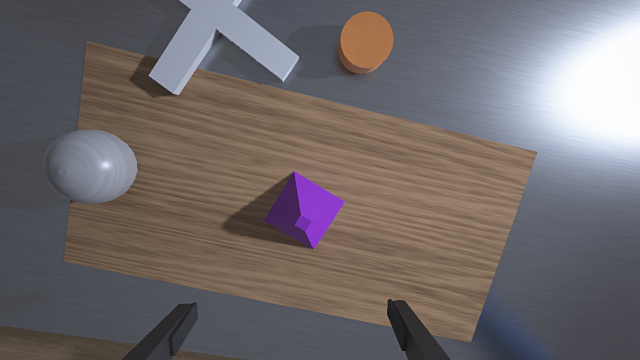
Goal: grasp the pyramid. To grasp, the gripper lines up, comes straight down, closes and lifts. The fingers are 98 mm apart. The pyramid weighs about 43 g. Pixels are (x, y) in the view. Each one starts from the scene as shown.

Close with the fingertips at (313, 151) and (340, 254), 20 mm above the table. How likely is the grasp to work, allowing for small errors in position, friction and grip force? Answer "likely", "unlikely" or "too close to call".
unlikely

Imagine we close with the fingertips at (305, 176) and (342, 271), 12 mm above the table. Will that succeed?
No
